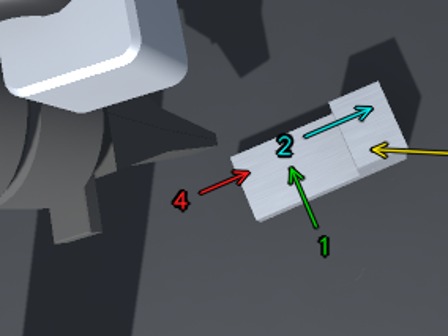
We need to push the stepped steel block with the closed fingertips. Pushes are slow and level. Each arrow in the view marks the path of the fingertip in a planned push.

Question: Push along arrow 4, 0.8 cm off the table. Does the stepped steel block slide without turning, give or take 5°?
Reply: Yes
